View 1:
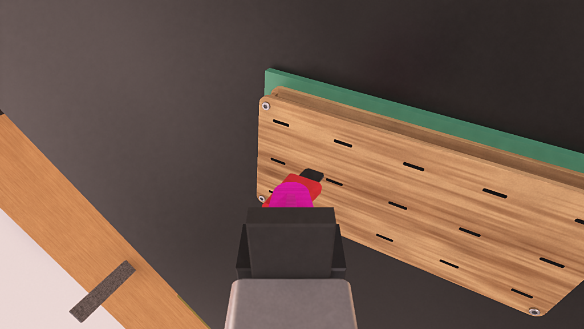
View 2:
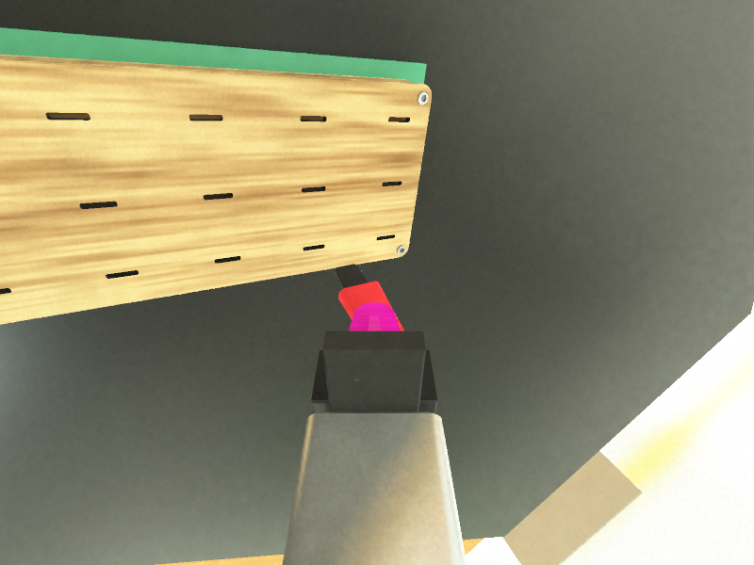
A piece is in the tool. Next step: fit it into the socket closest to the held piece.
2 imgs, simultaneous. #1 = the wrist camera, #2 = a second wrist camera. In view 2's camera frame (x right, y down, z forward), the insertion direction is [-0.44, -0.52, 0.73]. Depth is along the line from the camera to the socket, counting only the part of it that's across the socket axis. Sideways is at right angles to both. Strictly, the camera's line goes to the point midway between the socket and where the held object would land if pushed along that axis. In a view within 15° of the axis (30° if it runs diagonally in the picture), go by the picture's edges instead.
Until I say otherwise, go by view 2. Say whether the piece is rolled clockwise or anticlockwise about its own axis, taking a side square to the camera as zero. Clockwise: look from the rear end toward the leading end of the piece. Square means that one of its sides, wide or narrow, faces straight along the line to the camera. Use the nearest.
clockwise
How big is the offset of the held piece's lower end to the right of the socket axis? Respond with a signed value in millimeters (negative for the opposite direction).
6.4
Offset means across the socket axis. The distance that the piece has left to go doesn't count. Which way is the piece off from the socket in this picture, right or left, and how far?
Right, 6.4 mm
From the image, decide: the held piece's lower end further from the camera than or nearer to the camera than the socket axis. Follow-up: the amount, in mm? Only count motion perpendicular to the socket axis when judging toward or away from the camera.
nearer, 0.6 mm
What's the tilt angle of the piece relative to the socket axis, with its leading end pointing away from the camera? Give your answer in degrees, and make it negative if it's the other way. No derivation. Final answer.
-9
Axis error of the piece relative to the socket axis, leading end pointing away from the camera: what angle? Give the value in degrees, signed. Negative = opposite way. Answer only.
-9
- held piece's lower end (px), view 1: [315, 171]
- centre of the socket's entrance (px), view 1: [342, 143]
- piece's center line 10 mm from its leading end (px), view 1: [308, 179]
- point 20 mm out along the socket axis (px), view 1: [330, 161]
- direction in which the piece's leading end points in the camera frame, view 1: [0.42, -0.36, 0.83]
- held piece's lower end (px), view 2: [345, 266]
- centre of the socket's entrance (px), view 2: [314, 247]
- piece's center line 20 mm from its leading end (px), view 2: [363, 298]
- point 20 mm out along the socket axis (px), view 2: [327, 267]
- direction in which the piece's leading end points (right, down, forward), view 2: [-0.42, -0.67, 0.62]
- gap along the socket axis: 27.7 mm
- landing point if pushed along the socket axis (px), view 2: [324, 239]
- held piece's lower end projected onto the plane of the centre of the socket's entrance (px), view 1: [333, 146]
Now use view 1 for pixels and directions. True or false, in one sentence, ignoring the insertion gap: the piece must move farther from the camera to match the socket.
False, it must not move farther from the camera.
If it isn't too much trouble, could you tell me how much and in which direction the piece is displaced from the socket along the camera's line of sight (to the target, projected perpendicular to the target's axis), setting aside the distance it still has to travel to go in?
5.3 mm away from the camera
